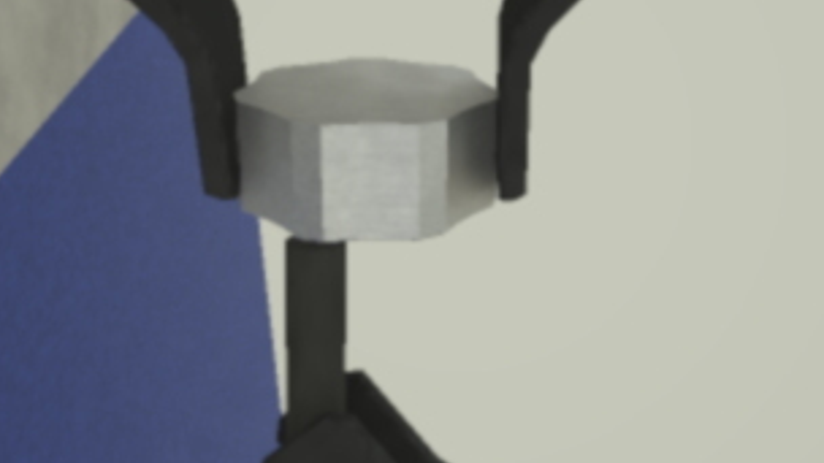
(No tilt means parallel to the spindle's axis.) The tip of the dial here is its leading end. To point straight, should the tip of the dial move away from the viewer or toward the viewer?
toward
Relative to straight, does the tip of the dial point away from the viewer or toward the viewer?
away
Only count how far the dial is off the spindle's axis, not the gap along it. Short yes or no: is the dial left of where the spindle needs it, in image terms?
No
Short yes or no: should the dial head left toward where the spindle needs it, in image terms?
Yes
